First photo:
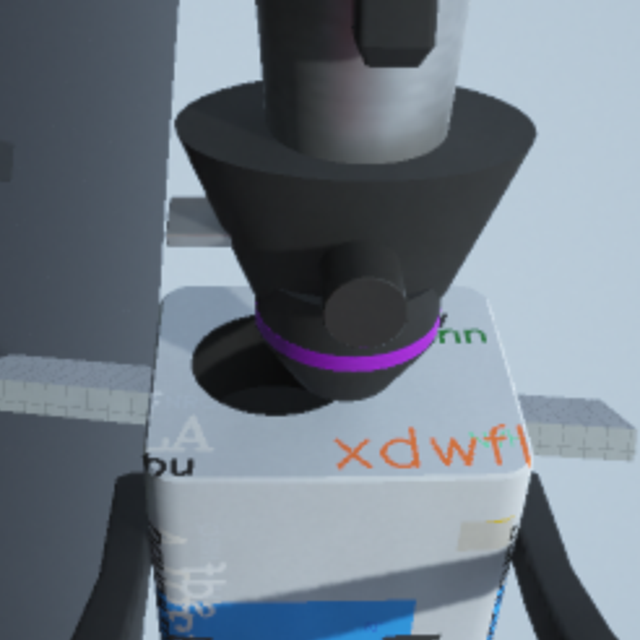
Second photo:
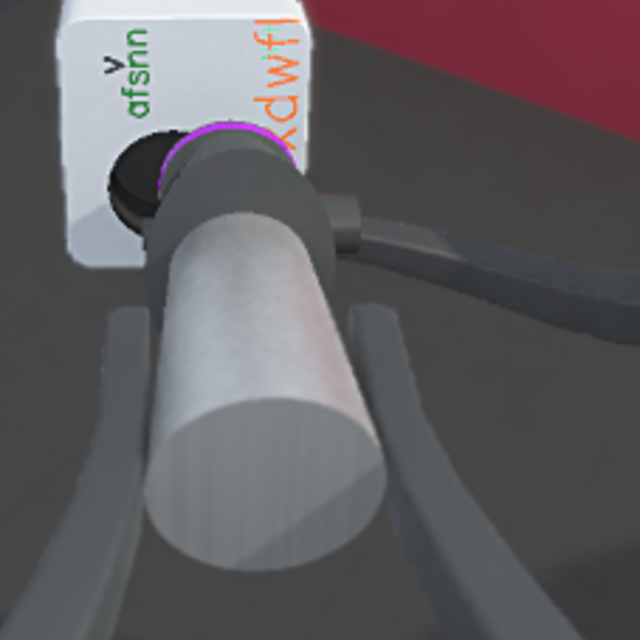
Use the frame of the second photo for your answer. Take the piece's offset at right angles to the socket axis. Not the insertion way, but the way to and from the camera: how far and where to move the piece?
6.1 mm farther from the camera
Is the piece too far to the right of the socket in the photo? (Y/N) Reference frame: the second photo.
Y
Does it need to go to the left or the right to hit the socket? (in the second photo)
left
